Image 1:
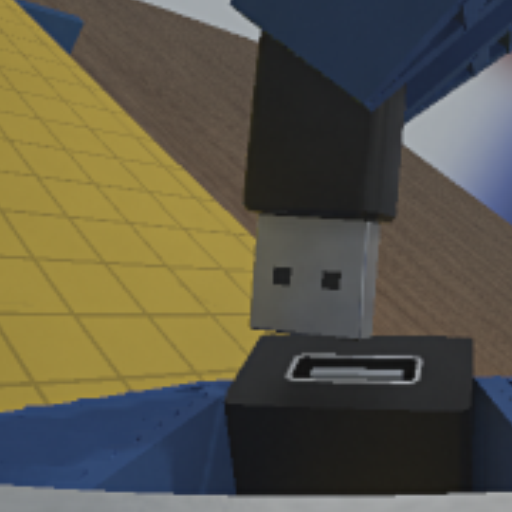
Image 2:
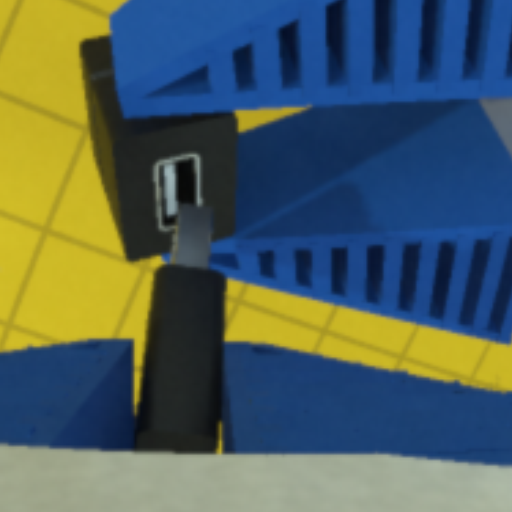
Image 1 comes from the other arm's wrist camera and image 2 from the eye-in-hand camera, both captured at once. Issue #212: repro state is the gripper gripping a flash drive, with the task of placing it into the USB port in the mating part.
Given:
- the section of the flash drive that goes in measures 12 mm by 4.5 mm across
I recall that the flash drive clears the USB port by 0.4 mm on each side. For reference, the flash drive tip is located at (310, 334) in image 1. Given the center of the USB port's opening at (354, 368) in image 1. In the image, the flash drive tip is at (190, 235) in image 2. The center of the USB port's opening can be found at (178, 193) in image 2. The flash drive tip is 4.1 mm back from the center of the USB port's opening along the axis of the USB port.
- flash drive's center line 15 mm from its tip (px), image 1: (321, 187)
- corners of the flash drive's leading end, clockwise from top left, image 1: (247, 329), (265, 327), (372, 338), (359, 341)
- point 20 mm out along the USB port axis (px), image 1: (344, 180)
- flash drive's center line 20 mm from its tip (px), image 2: (181, 352)
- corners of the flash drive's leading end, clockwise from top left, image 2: (179, 201), (213, 206), (200, 266), (169, 262)
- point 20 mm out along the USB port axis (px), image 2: (225, 307)
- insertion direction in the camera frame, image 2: [-0.34, -0.68, 0.64]
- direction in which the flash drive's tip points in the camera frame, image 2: [0.00, -0.67, 0.75]
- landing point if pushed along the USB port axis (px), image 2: (182, 214)
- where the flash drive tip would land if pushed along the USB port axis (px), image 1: (312, 369)
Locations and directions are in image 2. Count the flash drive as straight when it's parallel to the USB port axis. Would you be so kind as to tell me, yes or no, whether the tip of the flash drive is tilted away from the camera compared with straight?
Yes
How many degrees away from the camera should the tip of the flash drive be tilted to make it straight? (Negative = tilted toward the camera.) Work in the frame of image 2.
-9°
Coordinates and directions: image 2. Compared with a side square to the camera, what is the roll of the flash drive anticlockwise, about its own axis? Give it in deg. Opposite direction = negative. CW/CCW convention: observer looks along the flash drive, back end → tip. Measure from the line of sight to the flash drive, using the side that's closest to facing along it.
-4
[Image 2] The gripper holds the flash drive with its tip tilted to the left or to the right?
The tip is tilted to the right.
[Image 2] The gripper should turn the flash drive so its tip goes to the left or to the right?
So the tip goes to the left.
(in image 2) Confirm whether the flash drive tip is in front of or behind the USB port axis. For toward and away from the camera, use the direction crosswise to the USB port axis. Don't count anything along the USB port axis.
behind
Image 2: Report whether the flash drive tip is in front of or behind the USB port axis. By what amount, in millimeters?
4 mm behind
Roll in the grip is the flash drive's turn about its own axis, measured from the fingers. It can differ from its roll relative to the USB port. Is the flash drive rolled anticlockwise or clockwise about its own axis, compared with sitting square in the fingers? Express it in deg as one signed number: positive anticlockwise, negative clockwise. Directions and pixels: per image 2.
-8
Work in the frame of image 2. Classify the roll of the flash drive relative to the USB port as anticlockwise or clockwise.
clockwise
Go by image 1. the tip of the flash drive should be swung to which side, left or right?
right
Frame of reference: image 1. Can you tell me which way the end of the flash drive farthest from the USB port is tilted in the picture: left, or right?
Right
